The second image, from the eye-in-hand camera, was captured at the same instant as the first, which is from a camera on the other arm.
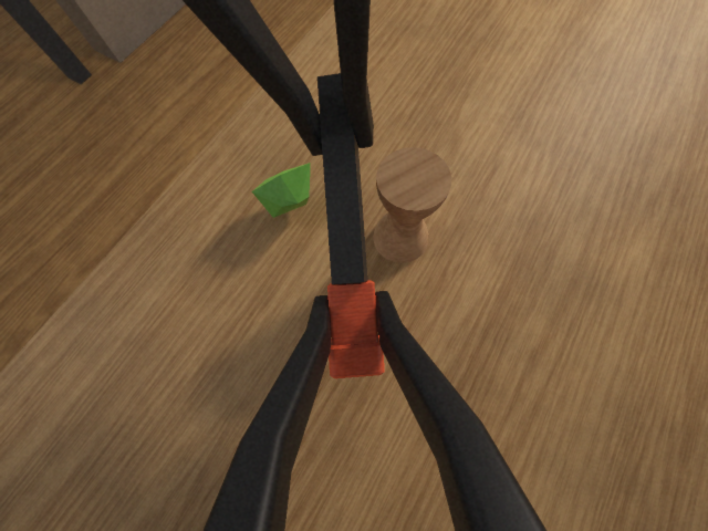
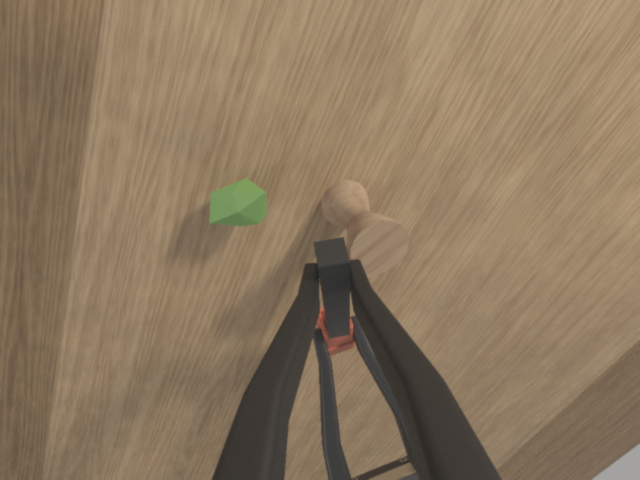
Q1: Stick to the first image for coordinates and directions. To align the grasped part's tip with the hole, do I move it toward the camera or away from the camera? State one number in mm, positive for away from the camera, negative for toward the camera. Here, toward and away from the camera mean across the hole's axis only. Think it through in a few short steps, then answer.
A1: The first image: leading end at (350, 282), hole at (350, 282)
The second image: leading end at (337, 326), hole at (334, 317)
Let g be the gap along the axis, d the offset away from the first image's camera, and s the offset to the right in the first image
s ≈ -0.1 mm
In the first image it looks -0.1 mm out along the axis: 1.0 g + 0.04 d = -0.1
In the second image it looks -5.4 mm out along the axis: 0.39 g + 0.9 d + 0.22 s = -5.4
Solving: g = 0.1 mm, d = -6.0 mm
Answer: 6.0

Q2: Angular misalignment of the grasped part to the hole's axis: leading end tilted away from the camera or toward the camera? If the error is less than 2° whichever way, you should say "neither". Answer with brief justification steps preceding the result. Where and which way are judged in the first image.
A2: Leading end at (350, 282)
50 mm back along its center line: (341, 156)
If it were straight, that would be at (341, 156)
The difference has a component of 0.1 px away from the camera
At about 0.81 px/mm, that's 0.1 / 0.81 = 0.1 mm
Its tail end leans asin(0.1 / 50) = 0° that way
Answer: neither

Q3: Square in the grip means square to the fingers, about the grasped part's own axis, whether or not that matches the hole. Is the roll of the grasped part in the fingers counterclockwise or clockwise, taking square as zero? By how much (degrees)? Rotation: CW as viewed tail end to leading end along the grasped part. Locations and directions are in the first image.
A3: Counterclockwise, 6°
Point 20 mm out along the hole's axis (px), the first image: (347, 234)
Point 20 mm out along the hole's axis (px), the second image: (332, 303)
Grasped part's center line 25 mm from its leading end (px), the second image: (335, 309)
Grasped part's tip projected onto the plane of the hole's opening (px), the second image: (337, 326)
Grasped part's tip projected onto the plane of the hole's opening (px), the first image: (350, 283)

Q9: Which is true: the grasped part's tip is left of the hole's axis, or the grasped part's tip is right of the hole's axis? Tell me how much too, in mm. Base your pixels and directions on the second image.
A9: Right, 1.4 mm

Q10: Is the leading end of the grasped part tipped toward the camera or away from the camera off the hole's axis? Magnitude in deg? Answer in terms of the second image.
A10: 0°
